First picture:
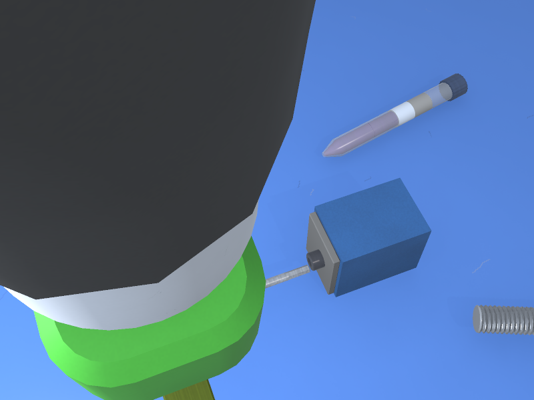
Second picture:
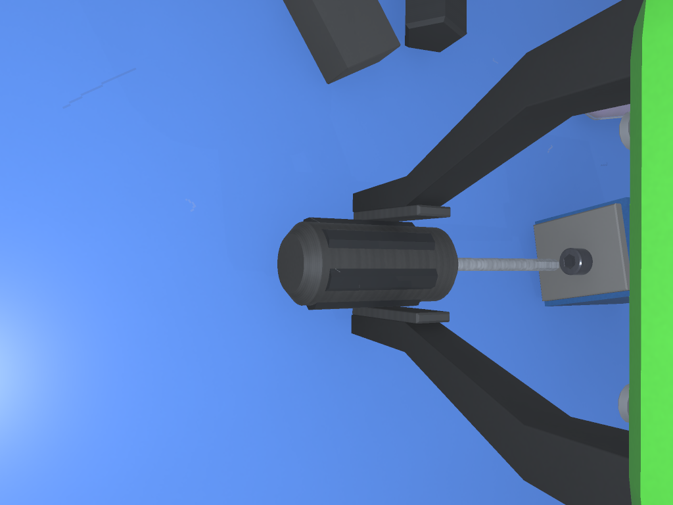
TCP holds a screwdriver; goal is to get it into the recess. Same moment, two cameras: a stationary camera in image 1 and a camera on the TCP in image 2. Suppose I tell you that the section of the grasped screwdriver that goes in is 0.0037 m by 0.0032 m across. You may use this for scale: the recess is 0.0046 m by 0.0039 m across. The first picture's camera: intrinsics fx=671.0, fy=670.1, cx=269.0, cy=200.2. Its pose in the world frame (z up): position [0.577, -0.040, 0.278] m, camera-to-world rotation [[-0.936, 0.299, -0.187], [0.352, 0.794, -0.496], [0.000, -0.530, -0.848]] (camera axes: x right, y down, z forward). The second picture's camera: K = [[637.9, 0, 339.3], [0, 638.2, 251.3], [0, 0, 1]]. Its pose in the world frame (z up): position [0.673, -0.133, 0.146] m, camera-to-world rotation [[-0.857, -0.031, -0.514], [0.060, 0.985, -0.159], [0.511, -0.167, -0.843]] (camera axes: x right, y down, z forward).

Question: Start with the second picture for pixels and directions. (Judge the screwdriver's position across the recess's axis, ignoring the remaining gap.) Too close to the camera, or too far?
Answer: Too far.
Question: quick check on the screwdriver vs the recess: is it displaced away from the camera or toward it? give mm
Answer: away from the camera, 5 mm
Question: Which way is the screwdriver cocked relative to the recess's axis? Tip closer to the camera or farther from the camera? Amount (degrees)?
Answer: 0 degrees
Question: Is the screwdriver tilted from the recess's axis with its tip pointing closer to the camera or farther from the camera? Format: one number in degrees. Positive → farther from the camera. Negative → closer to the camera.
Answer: 0
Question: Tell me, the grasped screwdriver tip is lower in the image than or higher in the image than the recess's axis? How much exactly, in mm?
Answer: Lower, 1 mm
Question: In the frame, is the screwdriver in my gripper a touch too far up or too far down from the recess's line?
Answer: down
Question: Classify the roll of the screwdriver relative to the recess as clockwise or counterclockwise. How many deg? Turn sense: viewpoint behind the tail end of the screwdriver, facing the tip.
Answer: Clockwise, 9 degrees
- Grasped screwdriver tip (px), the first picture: (308, 268)
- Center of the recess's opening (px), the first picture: (309, 262)
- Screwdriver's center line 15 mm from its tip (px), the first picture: (277, 279)
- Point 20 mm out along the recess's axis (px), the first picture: (266, 277)
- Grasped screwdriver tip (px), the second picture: (555, 264)
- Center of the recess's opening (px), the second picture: (569, 261)
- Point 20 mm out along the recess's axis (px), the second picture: (522, 260)
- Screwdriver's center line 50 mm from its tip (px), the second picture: (427, 264)
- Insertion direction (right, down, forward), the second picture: [0.86, 0.02, 0.52]
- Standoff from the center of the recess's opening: 0 mm
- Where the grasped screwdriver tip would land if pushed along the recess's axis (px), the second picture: (555, 264)
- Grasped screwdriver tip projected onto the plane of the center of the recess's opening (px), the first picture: (309, 268)
